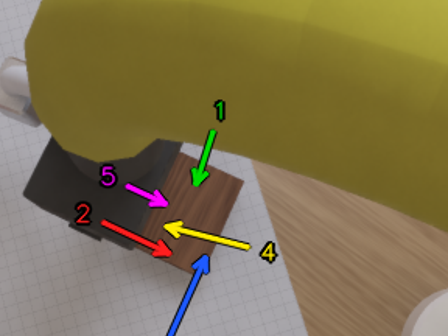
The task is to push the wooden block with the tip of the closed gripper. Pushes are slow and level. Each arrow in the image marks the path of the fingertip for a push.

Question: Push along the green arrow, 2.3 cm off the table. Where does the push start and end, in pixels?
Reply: From (212, 131) to (196, 183)

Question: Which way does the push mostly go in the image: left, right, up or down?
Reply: down

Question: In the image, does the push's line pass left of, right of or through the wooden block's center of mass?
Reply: Through it

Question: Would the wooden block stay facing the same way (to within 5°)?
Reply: Yes
